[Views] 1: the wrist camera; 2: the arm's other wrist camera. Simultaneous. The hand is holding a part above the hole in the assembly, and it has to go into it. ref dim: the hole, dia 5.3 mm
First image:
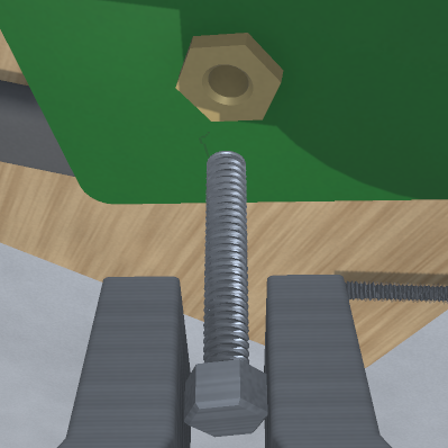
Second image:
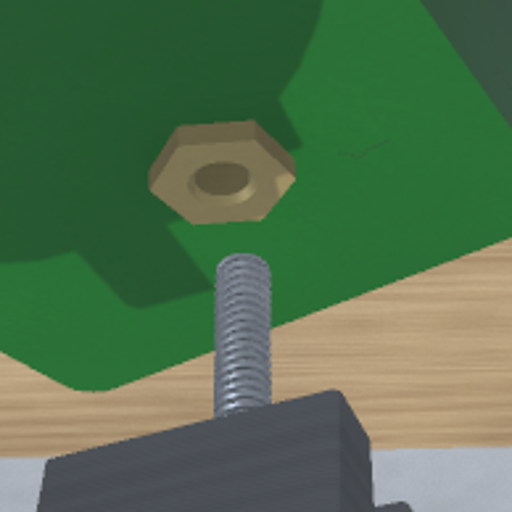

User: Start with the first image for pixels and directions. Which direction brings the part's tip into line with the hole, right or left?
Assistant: left
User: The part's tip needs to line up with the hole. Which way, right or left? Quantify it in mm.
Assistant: 2.1 mm left
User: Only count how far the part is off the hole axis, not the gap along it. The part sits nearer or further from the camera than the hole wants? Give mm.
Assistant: Further, 1.9 mm.
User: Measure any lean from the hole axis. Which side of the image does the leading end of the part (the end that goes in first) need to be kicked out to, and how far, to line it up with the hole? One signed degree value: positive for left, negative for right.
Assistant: -9°
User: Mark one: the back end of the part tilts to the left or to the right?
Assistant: right
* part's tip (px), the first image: (226, 163)
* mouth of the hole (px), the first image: (227, 85)
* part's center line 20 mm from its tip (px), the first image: (226, 299)
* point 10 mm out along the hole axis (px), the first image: (214, 141)
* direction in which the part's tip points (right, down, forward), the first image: [-0.01, -0.84, 0.54]
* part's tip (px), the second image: (243, 270)
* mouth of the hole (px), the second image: (222, 184)
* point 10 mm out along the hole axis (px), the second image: (227, 273)
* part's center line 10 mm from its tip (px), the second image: (242, 358)
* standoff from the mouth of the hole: 11.3 mm
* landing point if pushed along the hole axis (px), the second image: (237, 168)
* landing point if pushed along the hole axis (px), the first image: (240, 100)
